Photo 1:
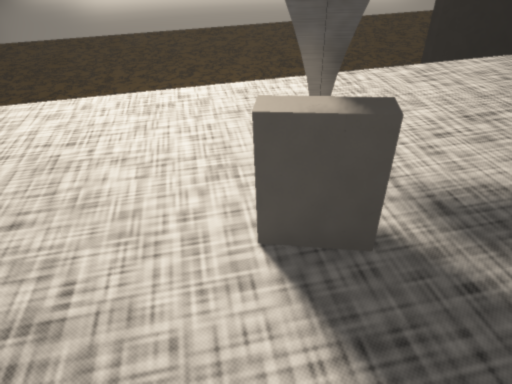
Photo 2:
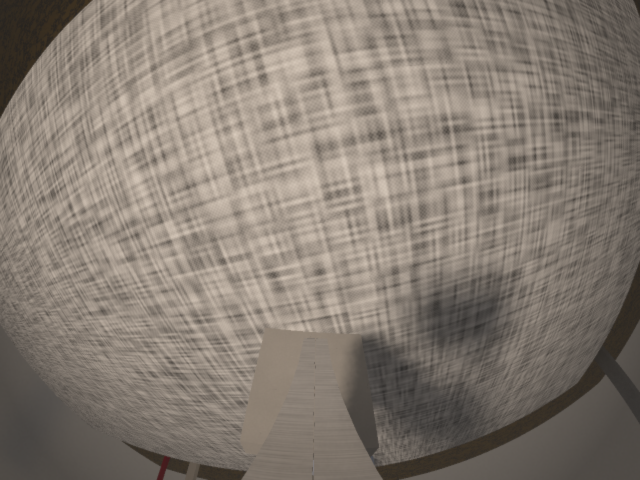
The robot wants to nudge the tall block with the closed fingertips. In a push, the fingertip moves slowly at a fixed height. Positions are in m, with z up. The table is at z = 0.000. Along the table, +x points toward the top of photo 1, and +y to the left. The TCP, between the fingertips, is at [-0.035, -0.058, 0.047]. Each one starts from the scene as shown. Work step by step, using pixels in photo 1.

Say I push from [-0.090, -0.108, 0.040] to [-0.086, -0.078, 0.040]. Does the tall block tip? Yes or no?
Center of mass: [318, 178]
Path: [445, 180] to [375, 177]
The push is 0.040 m up, and the edge of the base is 0.029 m past the center of mass.
Tipping takes table friction over about 0.7, and most tables have less.
Answer: No

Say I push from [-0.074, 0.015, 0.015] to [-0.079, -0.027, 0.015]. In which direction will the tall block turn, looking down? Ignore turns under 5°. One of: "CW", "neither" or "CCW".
Center of mass: [318, 178]
Path: [186, 208] to [264, 212]
The line of the push goes through the center of mass.
That leaves almost no lever to turn it.
Answer: neither

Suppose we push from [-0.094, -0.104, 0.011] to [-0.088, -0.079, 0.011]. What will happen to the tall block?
Center of mass: [318, 178]
Path: [423, 233] to [368, 226]
The line of the push goes through the center of mass.
That leaves almost no lever to turn it.
Answer: It slides along with almost no turn.
